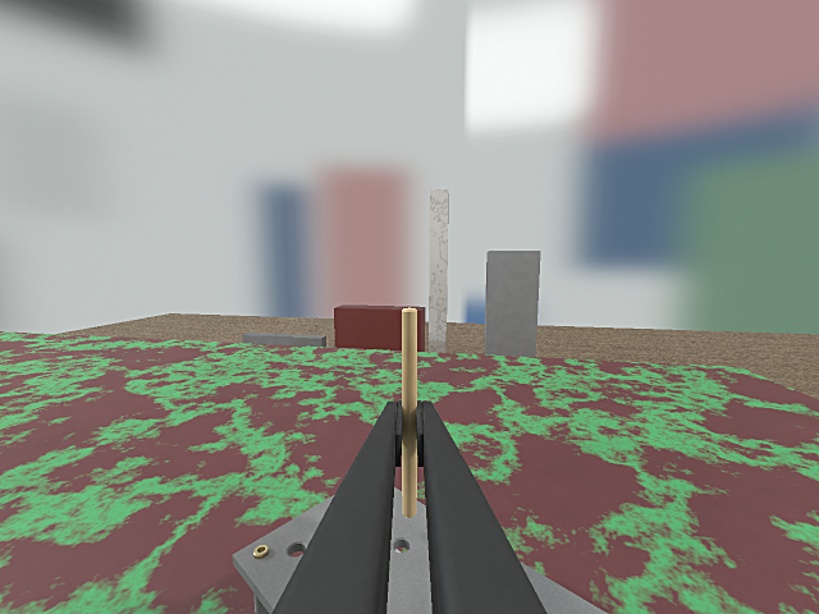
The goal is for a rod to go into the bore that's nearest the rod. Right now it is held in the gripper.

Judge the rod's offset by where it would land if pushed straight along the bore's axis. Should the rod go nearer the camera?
Yes
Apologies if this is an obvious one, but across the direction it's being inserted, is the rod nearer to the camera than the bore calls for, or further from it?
further
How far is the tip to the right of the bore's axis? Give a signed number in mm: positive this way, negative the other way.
2.3
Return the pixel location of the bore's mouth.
(401, 544)
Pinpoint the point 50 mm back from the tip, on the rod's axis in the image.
(409, 345)
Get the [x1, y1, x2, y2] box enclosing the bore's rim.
[393, 538, 410, 551]
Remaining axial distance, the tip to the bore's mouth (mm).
6.8 mm
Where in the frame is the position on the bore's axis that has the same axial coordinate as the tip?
(401, 522)
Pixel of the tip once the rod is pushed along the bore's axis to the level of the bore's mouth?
(409, 535)
